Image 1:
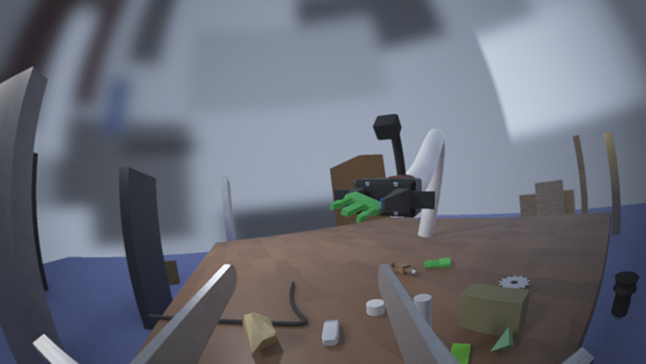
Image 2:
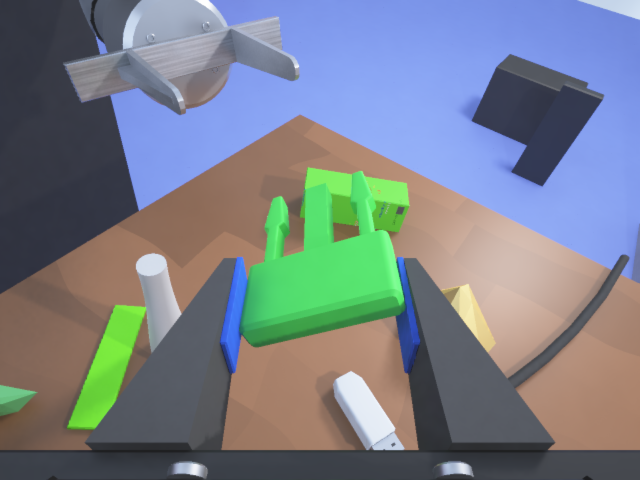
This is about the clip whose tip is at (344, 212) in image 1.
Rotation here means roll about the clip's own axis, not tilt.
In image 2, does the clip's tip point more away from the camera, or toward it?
away
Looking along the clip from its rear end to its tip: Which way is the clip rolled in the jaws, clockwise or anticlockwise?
anticlockwise
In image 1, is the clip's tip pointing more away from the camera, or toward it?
toward
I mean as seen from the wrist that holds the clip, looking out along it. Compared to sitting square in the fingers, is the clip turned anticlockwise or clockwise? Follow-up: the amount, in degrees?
anticlockwise, 20 degrees
